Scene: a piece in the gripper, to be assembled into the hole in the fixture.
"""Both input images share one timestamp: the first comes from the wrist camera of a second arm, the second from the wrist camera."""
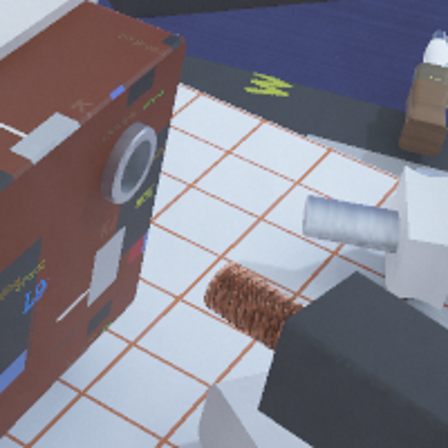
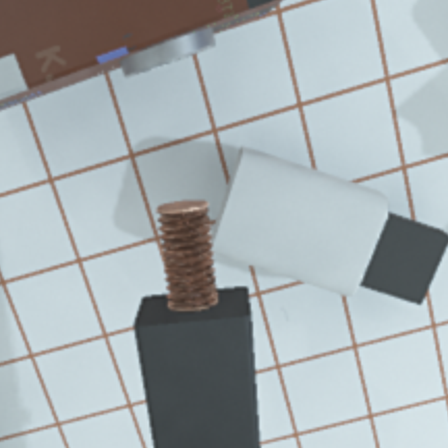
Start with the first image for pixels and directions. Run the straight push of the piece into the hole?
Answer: Not yet. Swing the piece's tail end 7.1° up in the image and 9.7° away from the camera, pivoting on its tip. Move the piece 12.9 mm up in the image and 2.3 mm towards the camera. Then push it straight in.
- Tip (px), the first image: (220, 284)
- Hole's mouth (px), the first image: (136, 166)
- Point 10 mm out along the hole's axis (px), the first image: (183, 188)
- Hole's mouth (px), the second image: (170, 62)
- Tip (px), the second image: (182, 204)
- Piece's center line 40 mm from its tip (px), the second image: (204, 405)
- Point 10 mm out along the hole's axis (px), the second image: (190, 125)
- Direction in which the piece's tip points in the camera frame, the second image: [-0.11, -0.92, -0.37]
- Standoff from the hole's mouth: 23.2 mm
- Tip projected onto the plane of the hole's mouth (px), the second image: (139, 74)
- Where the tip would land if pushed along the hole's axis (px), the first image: (110, 231)
